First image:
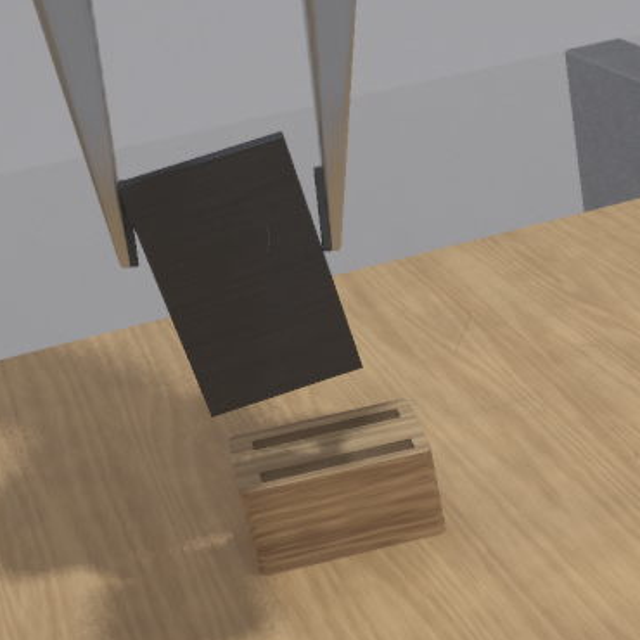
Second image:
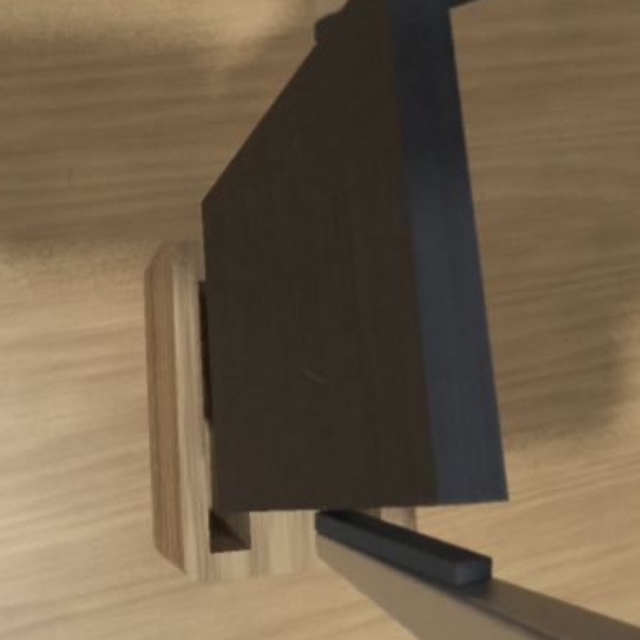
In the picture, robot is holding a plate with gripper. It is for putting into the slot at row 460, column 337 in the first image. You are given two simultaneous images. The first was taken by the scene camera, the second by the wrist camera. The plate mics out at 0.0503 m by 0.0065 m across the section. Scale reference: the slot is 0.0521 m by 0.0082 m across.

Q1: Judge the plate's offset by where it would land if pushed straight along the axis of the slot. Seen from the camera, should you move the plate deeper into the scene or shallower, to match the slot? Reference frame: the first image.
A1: Deeper
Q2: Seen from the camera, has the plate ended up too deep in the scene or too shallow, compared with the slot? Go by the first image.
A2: Too shallow
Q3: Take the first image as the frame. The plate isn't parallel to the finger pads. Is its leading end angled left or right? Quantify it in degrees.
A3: 13.4 deg right
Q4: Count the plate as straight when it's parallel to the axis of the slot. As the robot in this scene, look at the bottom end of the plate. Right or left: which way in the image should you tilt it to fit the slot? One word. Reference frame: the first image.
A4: left
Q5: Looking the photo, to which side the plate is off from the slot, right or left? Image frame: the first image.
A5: Left
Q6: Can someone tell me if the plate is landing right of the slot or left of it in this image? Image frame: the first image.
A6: It's landing left of it.
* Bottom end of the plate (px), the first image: (287, 388)
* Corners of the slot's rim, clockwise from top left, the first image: (259, 472), (410, 438), (414, 447), (261, 482)
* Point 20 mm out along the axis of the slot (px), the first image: (325, 406)
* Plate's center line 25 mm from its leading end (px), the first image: (260, 317)
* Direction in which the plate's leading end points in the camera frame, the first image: [0.23, 0.81, 0.54]
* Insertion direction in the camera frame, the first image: [0.12, 0.84, 0.53]
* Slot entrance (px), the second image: (224, 414)
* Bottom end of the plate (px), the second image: (228, 351)
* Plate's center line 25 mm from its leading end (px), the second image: (273, 322)
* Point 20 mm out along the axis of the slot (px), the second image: (253, 415)
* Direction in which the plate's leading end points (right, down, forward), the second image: [-0.28, 0.23, 0.93]
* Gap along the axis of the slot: 3.15 cm
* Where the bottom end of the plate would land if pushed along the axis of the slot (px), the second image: (186, 359)
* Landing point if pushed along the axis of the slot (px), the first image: (307, 476)
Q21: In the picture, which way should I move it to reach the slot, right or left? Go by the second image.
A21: right
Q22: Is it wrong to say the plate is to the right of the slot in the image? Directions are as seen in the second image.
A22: Yes
